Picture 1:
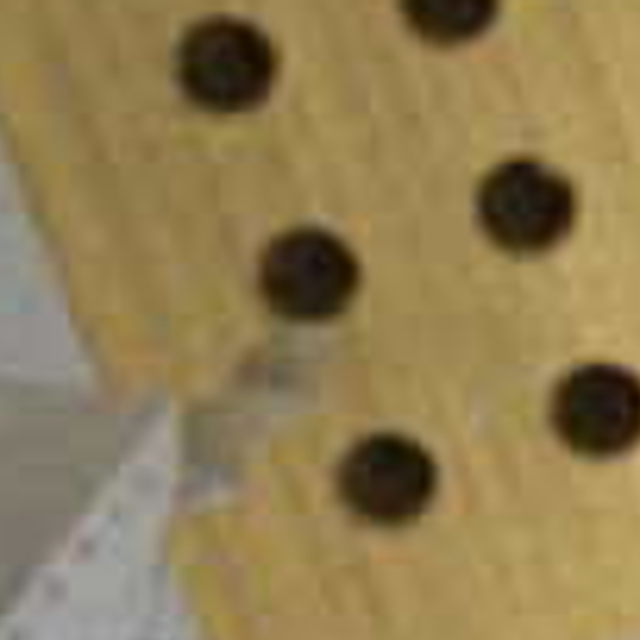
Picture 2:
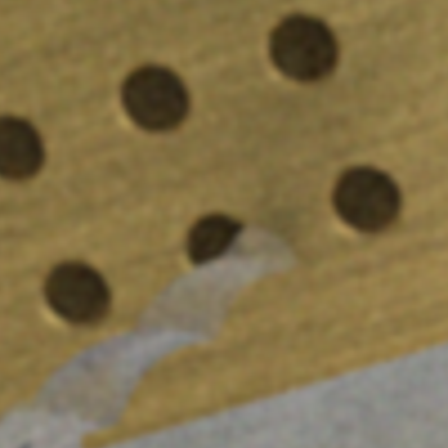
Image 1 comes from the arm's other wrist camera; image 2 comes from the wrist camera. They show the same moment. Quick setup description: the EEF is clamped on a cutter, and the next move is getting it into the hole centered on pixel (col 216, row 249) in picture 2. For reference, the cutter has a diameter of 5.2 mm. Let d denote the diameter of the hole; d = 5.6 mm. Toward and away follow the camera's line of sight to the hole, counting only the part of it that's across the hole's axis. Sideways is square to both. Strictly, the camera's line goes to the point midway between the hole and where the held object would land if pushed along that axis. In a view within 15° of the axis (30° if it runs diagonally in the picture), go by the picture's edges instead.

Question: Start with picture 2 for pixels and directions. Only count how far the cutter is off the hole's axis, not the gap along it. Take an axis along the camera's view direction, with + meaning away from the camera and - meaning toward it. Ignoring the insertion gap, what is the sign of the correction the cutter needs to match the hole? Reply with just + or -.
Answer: +
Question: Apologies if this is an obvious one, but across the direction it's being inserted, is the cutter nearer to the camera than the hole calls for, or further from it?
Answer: nearer
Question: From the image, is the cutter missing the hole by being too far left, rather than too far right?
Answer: No
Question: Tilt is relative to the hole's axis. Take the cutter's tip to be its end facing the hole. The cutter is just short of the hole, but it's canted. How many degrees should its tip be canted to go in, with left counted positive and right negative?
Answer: +4°
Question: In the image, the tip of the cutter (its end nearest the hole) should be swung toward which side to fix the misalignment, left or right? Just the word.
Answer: left
